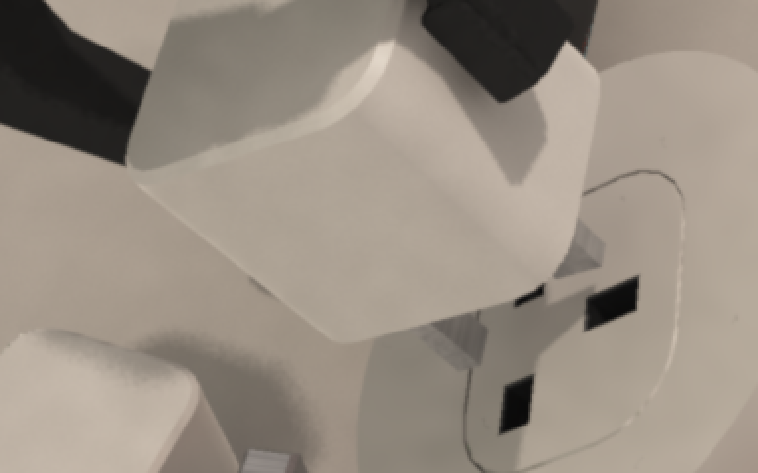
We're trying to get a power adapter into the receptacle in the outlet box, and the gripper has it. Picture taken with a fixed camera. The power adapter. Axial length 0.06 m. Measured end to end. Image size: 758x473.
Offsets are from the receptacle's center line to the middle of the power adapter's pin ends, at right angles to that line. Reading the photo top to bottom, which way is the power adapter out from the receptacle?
Toward the top

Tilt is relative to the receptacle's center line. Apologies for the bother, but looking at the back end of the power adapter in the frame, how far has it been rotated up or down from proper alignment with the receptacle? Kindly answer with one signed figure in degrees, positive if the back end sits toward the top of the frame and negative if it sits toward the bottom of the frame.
+6°

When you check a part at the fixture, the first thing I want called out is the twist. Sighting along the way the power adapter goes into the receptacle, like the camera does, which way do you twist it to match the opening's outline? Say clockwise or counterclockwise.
counterclockwise

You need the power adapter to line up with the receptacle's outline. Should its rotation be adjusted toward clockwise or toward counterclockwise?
It should be adjusted toward counterclockwise.

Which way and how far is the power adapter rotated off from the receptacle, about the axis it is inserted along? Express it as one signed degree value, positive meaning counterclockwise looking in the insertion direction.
-3°

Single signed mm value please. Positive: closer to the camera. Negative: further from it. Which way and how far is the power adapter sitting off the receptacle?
-5.6

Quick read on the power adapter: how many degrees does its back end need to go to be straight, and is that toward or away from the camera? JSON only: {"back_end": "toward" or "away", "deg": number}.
{"back_end": "away", "deg": 3}
